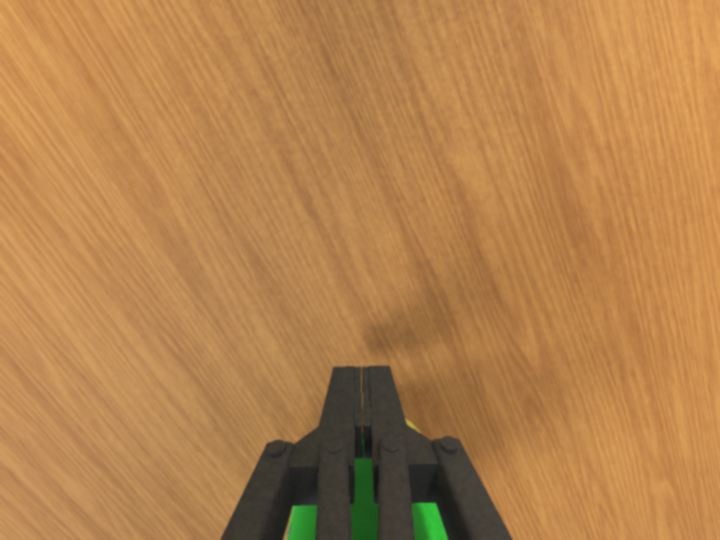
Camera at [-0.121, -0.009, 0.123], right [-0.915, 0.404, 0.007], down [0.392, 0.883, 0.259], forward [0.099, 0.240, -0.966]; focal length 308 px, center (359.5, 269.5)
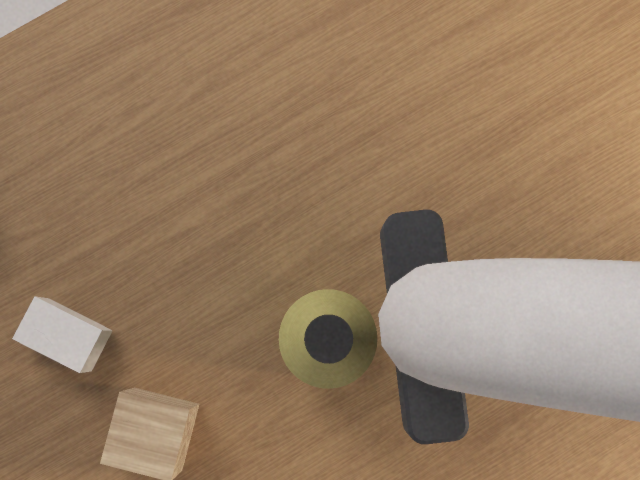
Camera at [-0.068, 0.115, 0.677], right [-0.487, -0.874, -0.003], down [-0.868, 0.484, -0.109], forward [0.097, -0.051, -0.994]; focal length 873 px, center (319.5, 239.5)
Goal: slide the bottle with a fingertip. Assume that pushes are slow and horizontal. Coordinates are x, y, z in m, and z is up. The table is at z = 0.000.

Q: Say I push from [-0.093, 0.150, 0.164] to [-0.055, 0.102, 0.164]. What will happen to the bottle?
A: It starts to tip over.

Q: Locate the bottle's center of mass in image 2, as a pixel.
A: [327, 338]
